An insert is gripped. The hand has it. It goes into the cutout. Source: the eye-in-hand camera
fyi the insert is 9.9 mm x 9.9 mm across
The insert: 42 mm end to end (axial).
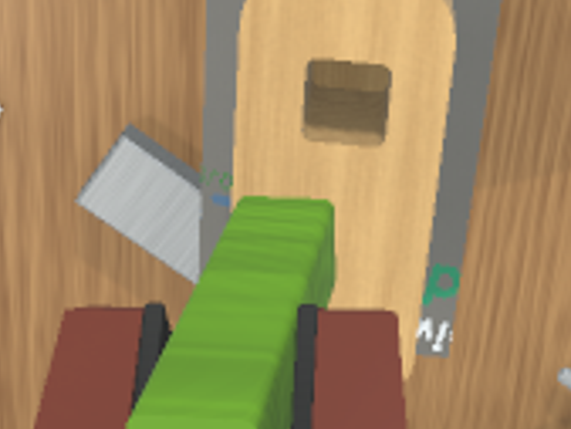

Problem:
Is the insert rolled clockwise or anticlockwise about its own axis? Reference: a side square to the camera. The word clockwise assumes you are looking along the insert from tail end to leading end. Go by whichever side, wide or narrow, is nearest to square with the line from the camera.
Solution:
anticlockwise

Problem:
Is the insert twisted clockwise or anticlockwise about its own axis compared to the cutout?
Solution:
anticlockwise

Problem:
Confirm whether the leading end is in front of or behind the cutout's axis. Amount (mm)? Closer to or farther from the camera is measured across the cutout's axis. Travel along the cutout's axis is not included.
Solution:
3.3 mm behind

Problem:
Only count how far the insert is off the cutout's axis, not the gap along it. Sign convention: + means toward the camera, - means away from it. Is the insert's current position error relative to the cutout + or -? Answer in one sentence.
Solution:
The error is -.

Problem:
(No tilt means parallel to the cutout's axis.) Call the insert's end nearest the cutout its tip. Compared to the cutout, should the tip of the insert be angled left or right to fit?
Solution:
Left.

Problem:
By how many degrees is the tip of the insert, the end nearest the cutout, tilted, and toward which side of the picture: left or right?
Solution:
5° to the right

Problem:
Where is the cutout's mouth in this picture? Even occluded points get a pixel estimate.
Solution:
(346, 103)

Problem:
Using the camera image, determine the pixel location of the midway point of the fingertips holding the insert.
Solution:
(236, 331)

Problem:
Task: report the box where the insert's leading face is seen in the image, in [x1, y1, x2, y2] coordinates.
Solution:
[236, 195, 335, 289]

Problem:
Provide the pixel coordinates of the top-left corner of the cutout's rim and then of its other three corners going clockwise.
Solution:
(306, 57), (393, 65), (384, 148), (300, 140)

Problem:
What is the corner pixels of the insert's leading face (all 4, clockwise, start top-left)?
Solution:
(236, 195), (334, 199), (335, 289), (241, 285)

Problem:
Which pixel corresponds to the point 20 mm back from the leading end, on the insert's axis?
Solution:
(250, 335)

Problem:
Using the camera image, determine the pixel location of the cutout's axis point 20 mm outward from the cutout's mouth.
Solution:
(339, 165)

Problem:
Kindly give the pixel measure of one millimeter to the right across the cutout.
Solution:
8.2

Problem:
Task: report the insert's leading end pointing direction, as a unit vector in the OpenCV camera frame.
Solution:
[0.13, -0.54, 0.83]

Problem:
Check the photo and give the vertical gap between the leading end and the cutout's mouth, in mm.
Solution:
34.7

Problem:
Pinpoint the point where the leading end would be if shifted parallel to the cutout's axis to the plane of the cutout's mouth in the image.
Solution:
(308, 123)

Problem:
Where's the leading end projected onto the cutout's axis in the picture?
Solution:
(332, 220)

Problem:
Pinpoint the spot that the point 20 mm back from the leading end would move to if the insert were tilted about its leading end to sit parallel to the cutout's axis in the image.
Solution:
(269, 338)
